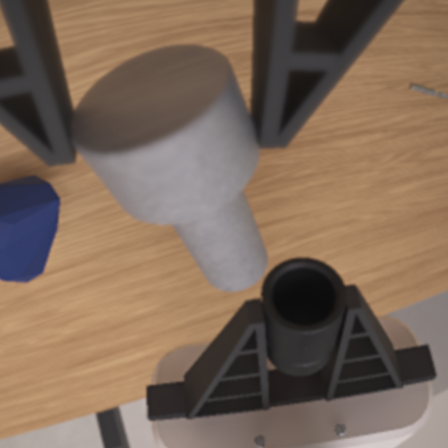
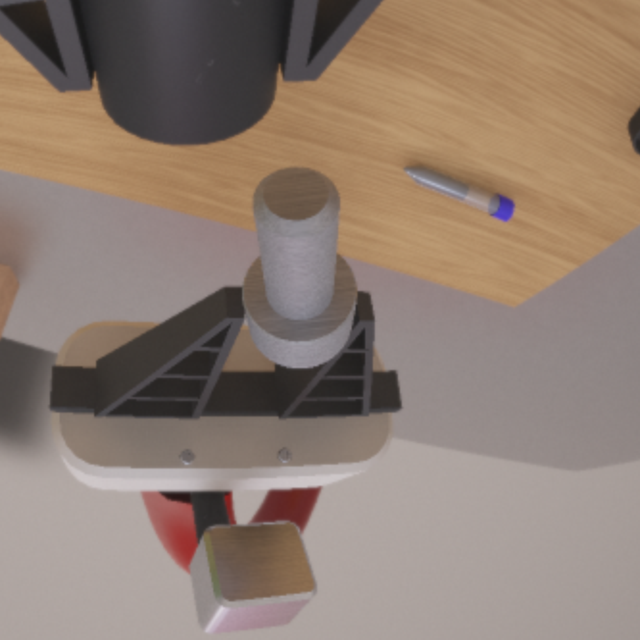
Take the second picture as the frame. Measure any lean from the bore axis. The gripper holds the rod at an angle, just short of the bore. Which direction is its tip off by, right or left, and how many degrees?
Left, 9 degrees

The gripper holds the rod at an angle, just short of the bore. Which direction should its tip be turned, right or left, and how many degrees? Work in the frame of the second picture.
Right, 9 degrees

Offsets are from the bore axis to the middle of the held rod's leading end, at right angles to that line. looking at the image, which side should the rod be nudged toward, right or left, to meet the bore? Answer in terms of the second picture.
left
